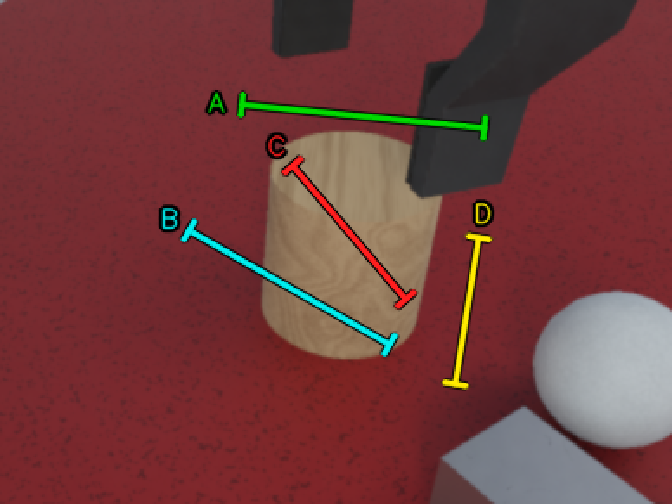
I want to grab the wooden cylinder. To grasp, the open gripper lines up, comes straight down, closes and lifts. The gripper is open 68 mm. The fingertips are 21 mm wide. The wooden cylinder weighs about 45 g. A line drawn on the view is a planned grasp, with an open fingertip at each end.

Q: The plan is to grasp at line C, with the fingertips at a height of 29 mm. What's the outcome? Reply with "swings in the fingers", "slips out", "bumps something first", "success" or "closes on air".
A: success
